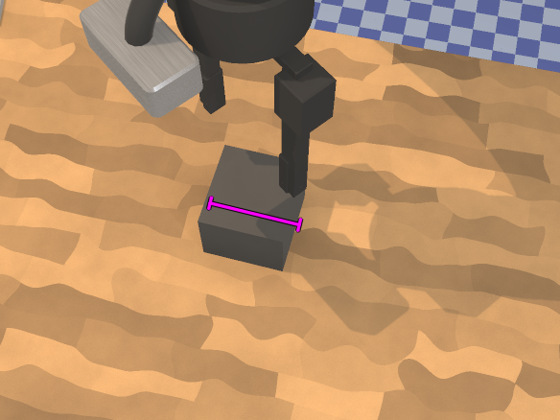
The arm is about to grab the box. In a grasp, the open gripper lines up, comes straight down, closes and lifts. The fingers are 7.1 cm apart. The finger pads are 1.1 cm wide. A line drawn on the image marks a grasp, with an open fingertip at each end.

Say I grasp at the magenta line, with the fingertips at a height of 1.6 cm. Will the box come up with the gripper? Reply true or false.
true
